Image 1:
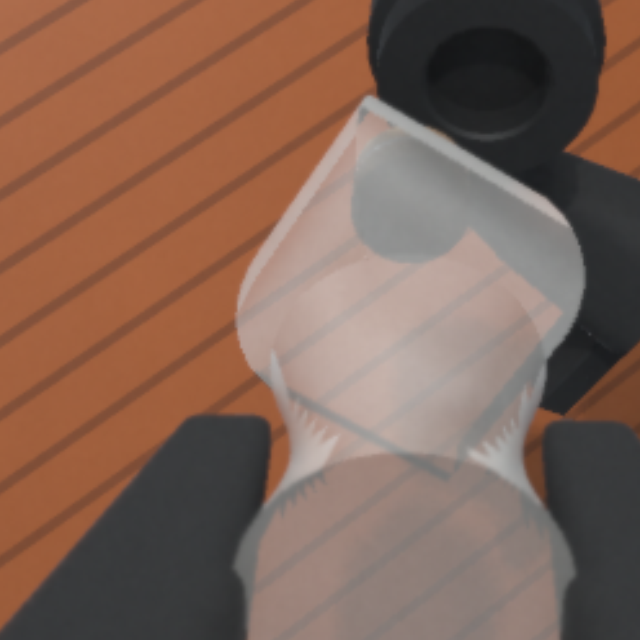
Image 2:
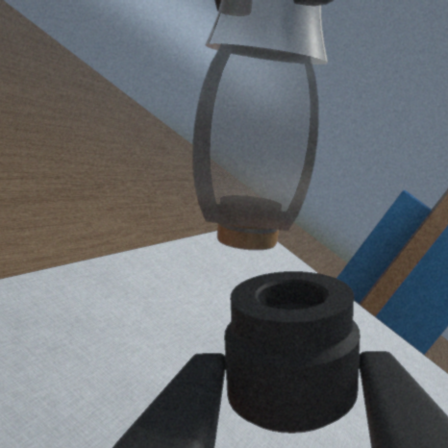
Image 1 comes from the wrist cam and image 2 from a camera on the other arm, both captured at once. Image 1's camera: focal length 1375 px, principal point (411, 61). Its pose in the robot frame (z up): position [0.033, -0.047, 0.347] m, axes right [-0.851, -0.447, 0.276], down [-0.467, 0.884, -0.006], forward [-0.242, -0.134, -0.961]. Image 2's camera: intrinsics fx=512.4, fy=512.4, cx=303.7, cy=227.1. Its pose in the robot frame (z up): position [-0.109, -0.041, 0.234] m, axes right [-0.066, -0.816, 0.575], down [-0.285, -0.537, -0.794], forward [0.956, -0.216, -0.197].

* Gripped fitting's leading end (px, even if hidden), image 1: (411, 174)
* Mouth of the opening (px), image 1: (487, 84)
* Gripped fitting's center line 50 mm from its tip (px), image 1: (406, 479)
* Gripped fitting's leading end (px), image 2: (246, 242)
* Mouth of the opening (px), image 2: (292, 293)
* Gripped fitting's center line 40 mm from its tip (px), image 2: (269, 36)
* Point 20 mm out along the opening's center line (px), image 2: (291, 197)
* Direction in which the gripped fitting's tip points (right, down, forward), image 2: [-0.13, 0.97, 0.22]
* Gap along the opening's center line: 9.8 mm
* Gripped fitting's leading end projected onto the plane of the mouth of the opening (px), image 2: (248, 286)
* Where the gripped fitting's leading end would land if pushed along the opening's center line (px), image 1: (413, 124)
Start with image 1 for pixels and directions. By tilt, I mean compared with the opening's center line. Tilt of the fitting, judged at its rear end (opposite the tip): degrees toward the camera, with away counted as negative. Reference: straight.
8°
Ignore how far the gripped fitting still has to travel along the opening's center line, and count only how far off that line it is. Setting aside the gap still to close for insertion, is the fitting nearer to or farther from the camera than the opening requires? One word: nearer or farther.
farther
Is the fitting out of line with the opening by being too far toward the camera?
No
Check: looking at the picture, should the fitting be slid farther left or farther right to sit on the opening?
Farther right
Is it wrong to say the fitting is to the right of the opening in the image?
Yes
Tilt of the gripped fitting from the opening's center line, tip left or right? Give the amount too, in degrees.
Left, 1°
